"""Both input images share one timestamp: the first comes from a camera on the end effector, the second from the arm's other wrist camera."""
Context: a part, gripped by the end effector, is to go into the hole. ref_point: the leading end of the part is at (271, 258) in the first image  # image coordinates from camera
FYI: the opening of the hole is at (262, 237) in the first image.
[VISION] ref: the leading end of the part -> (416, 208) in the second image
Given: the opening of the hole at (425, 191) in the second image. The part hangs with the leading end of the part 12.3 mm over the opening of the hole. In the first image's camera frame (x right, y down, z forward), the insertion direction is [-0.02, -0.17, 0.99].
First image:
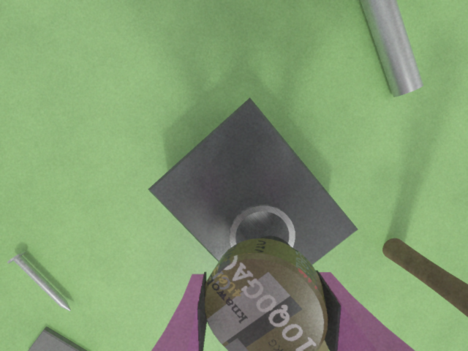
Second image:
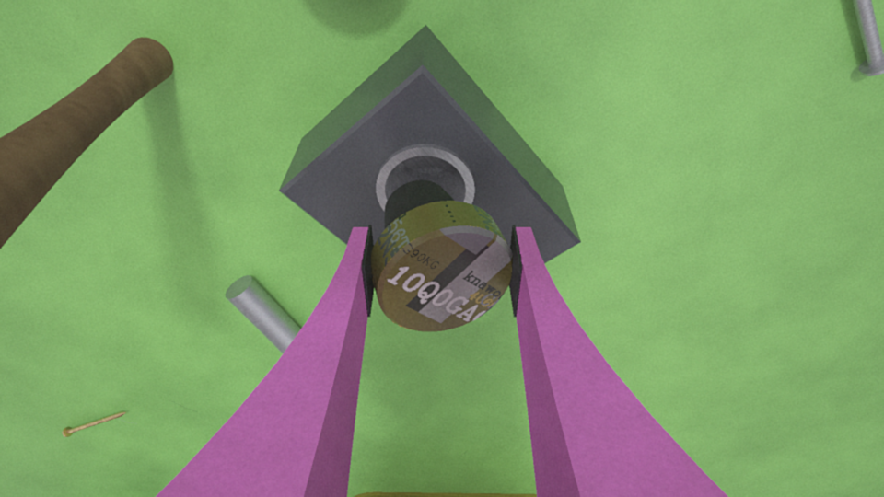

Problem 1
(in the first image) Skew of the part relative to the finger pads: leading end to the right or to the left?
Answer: Right

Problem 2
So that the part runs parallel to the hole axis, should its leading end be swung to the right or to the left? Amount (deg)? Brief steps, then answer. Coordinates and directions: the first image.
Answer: Leading end at (271, 258)
30 mm back along its center line: (260, 314)
If it were straight, that would be at (293, 320)
The difference has a component of 29.2 px to the left
At about 3.94 px/mm, that's 29.2 / 3.94 = 7.4 mm
Its back end leans asin(7.4 / 30) = 14° that way, so its leading end points to the right
Answer: 14° left

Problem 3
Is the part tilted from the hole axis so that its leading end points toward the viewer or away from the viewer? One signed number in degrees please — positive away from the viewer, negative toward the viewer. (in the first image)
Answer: 7

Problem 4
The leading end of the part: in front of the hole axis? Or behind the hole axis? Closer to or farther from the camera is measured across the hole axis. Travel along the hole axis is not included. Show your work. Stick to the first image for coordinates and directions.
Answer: The first image: leading end at (271, 258), hole at (262, 237)
The second image: leading end at (416, 208), hole at (425, 191)
Let g be the gap along the axis, d the offset away from the first image's camera, and s the offset to the right in the first image
s ≈ 0.9 mm
In the first image it looks 8.2 mm out along the axis: 0.44 g + 0.9 d - 0.01 s = 8.2
In the second image it looks 4.5 mm out along the axis: 0.54 g - 0.78 d + 0.31 s = 4.5
Solving: g = 12.3 mm, d = 3.1 mm
Answer: Behind

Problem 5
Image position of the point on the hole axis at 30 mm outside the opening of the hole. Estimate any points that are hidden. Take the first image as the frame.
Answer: (276, 280)

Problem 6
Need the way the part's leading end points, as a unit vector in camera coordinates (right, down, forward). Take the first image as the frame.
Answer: [0.25, -0.13, 0.96]

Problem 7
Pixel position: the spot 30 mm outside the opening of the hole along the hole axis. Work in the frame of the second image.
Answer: (422, 258)

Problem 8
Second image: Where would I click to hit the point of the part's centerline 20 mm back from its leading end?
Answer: (436, 256)

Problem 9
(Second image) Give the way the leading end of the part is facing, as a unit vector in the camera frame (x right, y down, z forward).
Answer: [-0.27, -0.63, 0.73]

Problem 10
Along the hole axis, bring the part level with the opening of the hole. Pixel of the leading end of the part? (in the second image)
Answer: (418, 183)

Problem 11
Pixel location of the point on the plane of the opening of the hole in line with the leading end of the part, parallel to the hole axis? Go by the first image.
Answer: (266, 243)

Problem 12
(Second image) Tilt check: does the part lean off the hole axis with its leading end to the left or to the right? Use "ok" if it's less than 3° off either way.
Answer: Left
